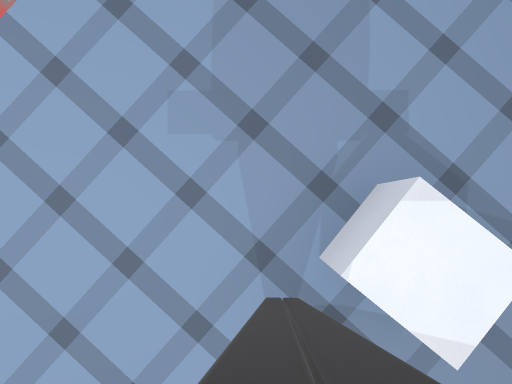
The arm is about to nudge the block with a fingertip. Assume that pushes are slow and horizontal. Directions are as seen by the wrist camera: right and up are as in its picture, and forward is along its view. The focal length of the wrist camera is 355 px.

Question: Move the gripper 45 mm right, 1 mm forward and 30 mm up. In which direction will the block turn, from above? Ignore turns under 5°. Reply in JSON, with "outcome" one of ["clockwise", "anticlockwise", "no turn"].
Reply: {"outcome": "clockwise"}

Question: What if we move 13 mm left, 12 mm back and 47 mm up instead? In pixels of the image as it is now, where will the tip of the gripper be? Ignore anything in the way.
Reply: [250, 210]

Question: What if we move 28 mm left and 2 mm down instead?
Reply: [218, 323]

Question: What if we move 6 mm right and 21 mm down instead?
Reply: [295, 365]

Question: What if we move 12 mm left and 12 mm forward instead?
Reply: [255, 307]

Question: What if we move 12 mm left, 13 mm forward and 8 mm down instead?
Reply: [254, 325]
